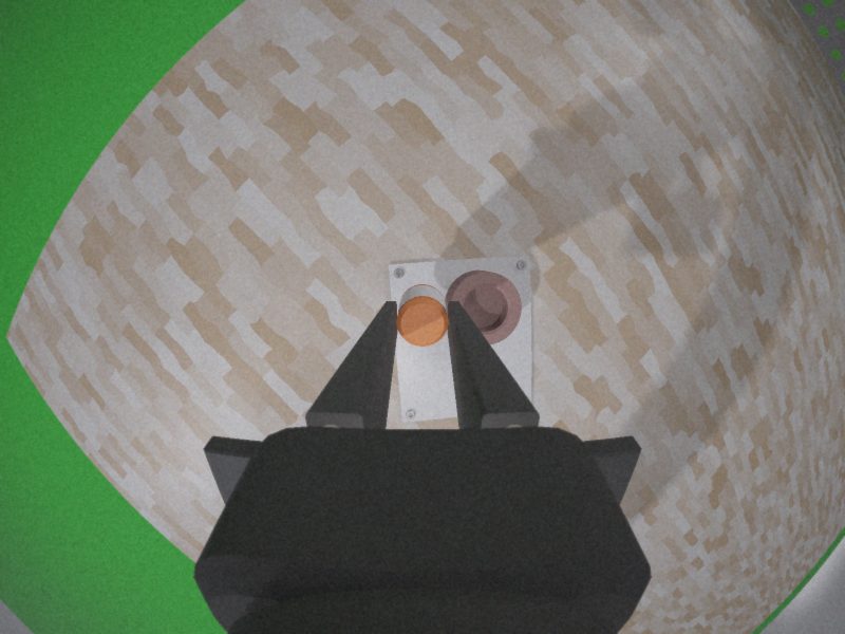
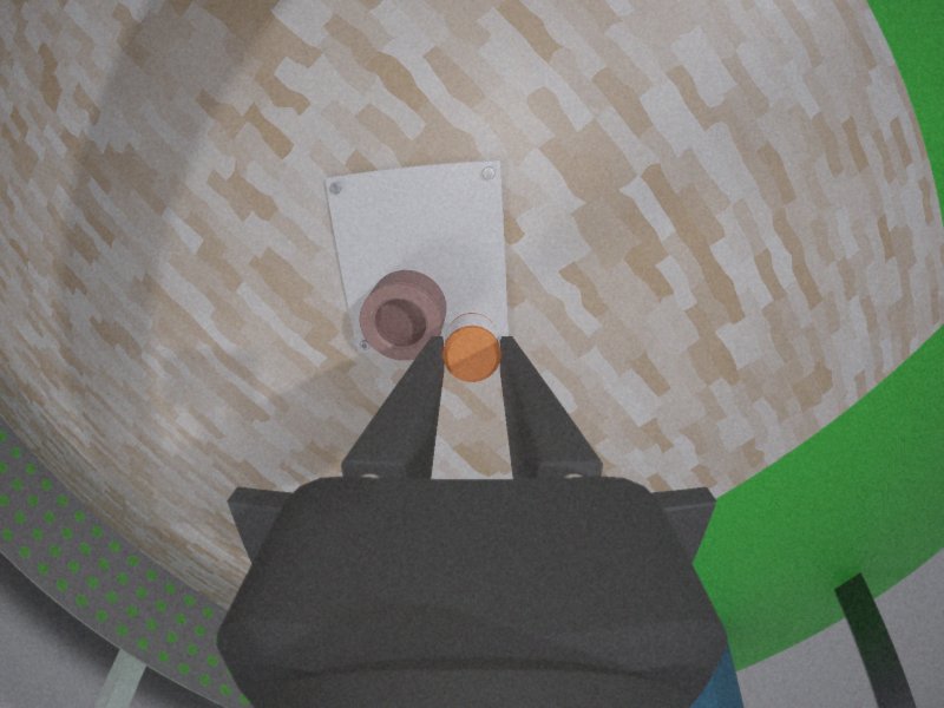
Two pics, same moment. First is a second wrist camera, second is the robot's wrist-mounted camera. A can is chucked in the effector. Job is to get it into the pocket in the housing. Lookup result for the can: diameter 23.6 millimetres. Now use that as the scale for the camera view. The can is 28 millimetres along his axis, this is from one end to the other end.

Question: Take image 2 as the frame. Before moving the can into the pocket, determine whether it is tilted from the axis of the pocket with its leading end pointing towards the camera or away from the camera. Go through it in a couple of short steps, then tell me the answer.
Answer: Leading end at [471, 336]
20 mm back along its center line: [471, 350]
If it were straight, that would be at [468, 358]
The difference has a component of 8.1 px towards the camera
At about 2.05 px/mm, that's 8.1 / 2.05 = 4.0 mm
Its tail end leans asin(4.0 / 20) = 12° that way, so its leading end points away from the camera
So: away

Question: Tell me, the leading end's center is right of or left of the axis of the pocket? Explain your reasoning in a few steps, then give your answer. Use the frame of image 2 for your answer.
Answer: Leading end at [471, 336], pocket at [399, 324]
Gap along the axis ≈ 4.1 mm
Pushed straight in, it lands at [472, 332]
Its miss has a component of 72.2 px right
Scale that way ≈ 2.11 px/mm
Offset = 72.2 / 2.11 = 34.2 mm
So: right
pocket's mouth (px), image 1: [486, 309]
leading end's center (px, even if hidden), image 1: [422, 305]
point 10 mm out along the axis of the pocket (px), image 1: [490, 311]
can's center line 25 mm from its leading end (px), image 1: [422, 322]
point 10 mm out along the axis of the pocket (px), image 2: [394, 334]
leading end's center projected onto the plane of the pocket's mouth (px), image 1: [422, 304]
